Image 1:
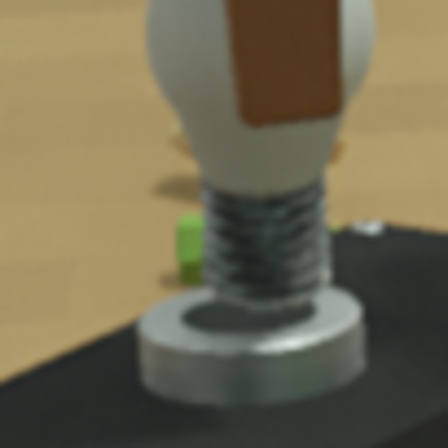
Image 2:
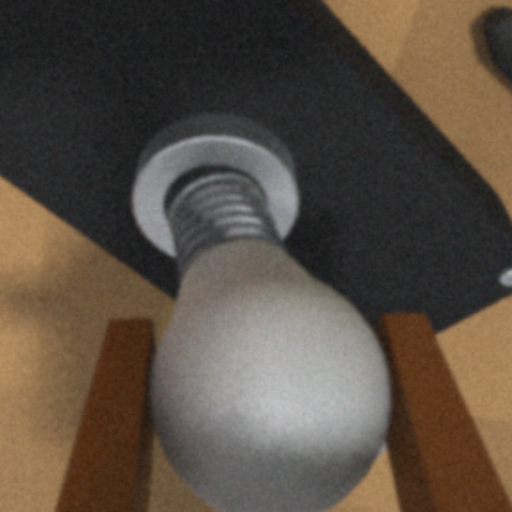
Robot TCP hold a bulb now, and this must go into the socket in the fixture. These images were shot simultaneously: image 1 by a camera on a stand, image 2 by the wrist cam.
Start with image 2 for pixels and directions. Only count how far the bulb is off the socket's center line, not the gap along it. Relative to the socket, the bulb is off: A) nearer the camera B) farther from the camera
A
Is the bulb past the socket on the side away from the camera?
No
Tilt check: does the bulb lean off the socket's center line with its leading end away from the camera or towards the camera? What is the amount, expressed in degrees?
1° away
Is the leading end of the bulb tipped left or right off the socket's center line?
Left
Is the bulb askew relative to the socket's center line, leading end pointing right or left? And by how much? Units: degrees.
11° left
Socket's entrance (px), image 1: (249, 314)
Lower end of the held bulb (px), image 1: (266, 281)
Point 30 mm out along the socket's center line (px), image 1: (233, 90)
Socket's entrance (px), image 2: (215, 207)
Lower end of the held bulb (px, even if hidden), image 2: (217, 211)
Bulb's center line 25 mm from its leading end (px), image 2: (250, 324)
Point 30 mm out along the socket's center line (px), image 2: (211, 344)
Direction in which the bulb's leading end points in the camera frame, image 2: [-0.19, -0.56, 0.81]
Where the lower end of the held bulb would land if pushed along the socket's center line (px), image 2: (217, 195)
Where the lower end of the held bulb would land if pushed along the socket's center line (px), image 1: (268, 312)
